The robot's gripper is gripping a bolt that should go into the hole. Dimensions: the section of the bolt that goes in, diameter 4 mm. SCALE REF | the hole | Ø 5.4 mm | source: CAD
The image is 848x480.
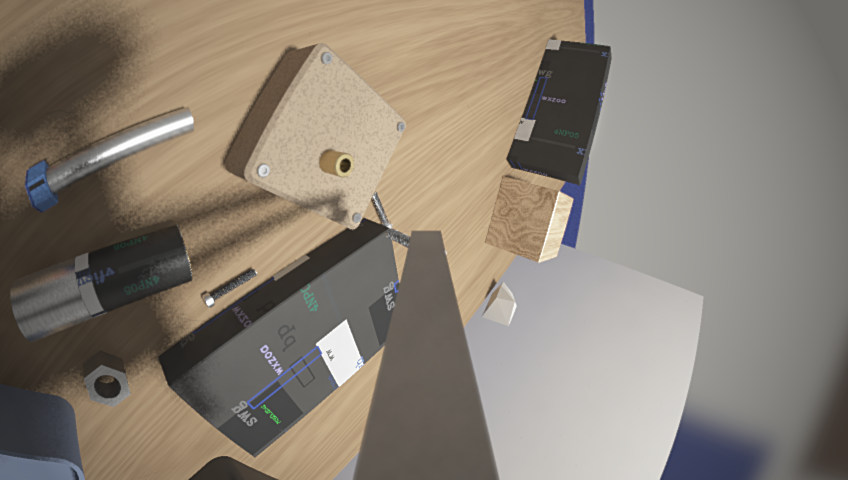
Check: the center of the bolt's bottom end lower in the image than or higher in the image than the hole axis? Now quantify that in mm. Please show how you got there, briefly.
Tip at (390, 233), hole at (345, 165)
Gap along the axis ≈ 16.1 mm
Pushed straight in, it lands at (361, 221)
Its miss has a component of 47.3 px down in the image
Scale that way ≈ 2.64 px/mm
Offset = 47.3 / 2.64 = 17.9 mm
Answer: Lower, 17.9 mm
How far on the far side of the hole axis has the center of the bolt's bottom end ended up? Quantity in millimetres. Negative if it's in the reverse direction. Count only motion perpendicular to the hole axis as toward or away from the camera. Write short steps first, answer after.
Tip at (390, 233), hole at (345, 165)
Gap along the axis ≈ 16.1 mm
Pushed straight in, it lands at (361, 221)
Its miss has a component of 33.8 px farther from the camera
Scale that way ≈ 1.95 px/mm
Offset = 33.8 / 1.95 = 17.3 mm
Answer: 17.3
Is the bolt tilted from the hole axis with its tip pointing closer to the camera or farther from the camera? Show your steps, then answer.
If it were straight, the bolt would be seen about 50° from end-on
It's seen about 40° from end-on
Its tail end leans 50 - 40 = 10° closer to the camera, so its tip points farther from the camera
Answer: Farther
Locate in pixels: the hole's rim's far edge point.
(350, 167)
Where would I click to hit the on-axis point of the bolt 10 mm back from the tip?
(407, 241)
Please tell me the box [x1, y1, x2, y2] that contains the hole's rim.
[339, 158, 351, 172]
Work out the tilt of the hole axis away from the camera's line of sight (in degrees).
39 degrees
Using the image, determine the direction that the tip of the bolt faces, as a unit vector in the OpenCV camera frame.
[-0.66, -0.30, 0.69]
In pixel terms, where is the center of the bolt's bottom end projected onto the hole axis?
(375, 173)
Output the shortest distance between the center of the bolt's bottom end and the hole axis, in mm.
24.9 mm
